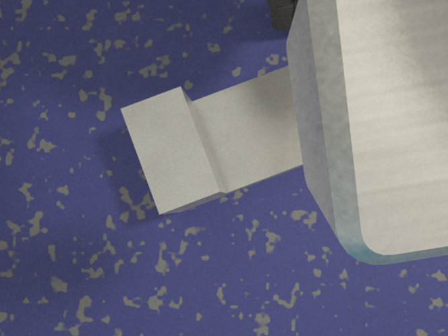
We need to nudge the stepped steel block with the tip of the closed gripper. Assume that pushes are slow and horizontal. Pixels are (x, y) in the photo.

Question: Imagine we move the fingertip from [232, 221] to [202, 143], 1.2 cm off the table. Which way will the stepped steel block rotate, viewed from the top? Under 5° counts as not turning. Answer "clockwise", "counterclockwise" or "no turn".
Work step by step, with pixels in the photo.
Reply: In the photo, it goes mostly up.
The center of mass is at [218, 143].
The push's line passes left of the center of mass.
Pushing up, left of the center of mass, turns it clockwise.
Answer: clockwise
